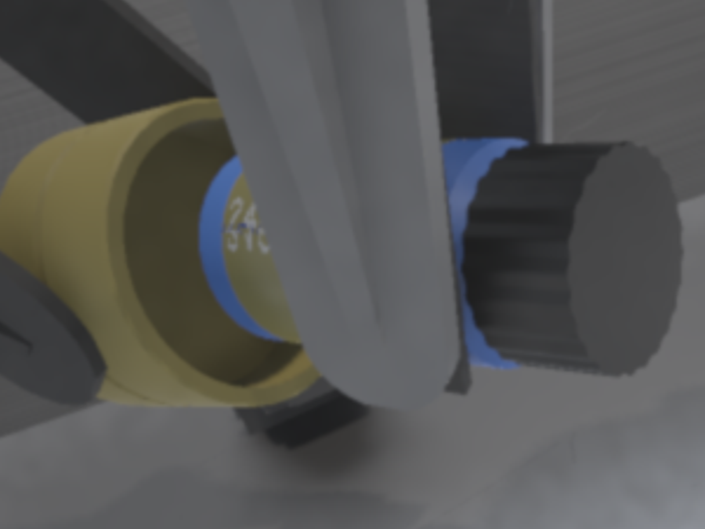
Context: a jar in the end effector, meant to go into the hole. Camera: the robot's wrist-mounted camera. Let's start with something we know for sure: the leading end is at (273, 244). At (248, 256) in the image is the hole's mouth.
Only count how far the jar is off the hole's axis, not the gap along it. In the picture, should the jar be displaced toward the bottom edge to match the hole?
Yes
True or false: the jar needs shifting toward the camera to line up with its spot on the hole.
True
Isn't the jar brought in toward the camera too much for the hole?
No
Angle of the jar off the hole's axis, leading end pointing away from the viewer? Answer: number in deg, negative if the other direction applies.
2
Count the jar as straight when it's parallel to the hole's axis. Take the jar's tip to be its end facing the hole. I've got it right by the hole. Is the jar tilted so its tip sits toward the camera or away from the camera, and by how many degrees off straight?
Tip away from the camera, 2°
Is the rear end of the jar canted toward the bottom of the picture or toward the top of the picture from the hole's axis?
down
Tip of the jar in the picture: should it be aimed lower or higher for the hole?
lower
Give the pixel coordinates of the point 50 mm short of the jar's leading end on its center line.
(616, 262)
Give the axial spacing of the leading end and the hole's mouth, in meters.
0.003 m
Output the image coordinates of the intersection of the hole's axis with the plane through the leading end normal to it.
(263, 254)
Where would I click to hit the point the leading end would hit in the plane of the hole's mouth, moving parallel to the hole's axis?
(258, 246)
